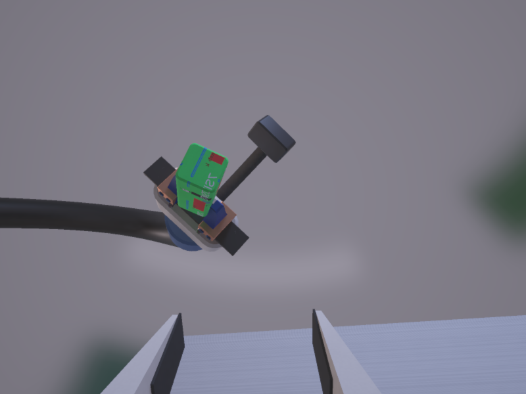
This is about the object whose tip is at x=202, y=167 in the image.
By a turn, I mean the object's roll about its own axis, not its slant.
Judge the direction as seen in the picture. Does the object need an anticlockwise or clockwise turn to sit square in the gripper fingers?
clockwise
